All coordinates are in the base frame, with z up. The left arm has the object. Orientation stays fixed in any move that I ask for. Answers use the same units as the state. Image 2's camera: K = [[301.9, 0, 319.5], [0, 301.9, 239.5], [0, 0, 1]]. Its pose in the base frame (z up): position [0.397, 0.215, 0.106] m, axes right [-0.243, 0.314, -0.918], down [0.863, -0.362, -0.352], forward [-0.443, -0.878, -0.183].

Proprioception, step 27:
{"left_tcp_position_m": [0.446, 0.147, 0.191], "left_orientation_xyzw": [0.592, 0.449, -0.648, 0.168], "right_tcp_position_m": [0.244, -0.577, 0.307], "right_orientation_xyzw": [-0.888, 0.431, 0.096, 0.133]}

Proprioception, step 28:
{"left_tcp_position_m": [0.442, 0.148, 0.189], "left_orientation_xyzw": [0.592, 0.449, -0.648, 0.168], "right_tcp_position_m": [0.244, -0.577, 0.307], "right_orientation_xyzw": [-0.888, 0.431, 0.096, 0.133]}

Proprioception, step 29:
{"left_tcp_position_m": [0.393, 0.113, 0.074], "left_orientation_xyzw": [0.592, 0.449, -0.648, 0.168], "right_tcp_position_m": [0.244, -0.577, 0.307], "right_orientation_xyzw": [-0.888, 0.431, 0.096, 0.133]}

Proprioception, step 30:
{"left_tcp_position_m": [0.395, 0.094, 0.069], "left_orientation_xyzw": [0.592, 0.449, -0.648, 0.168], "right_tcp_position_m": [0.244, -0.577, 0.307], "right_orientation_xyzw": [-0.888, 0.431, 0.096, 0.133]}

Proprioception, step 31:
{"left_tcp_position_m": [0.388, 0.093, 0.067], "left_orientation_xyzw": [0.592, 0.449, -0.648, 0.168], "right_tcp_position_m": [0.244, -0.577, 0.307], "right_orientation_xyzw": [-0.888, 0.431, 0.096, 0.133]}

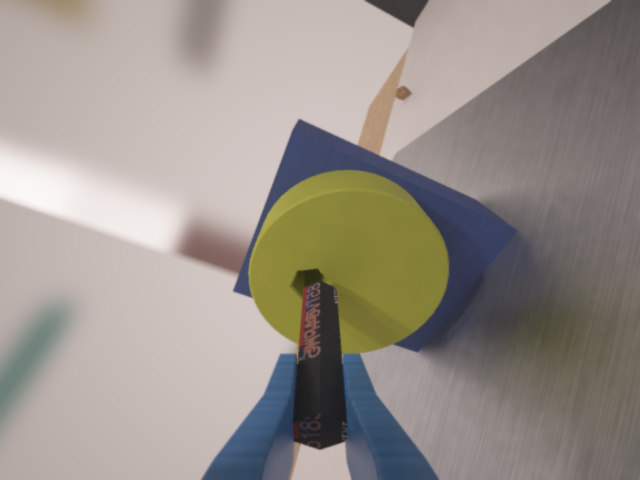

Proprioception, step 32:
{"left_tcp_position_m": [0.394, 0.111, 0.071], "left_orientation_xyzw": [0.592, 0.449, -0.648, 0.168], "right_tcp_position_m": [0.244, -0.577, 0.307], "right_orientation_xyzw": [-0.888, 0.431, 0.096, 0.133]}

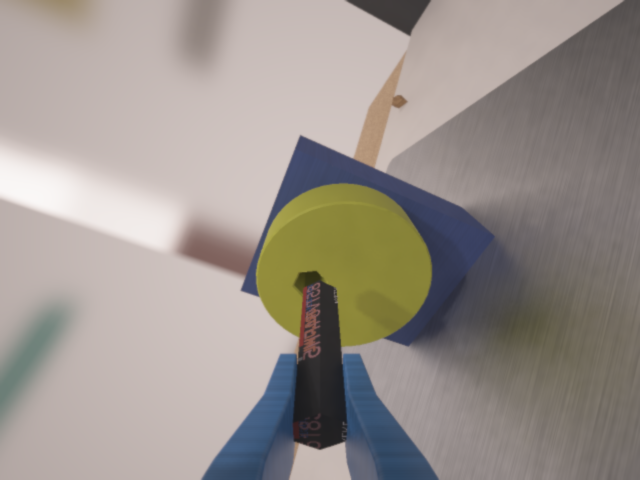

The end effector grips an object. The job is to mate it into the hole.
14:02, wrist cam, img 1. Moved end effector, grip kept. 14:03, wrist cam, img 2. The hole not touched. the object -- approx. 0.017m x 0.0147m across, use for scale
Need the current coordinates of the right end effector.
[0.244, -0.577, 0.307]
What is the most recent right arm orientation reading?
[-0.888, 0.431, 0.096, 0.133]
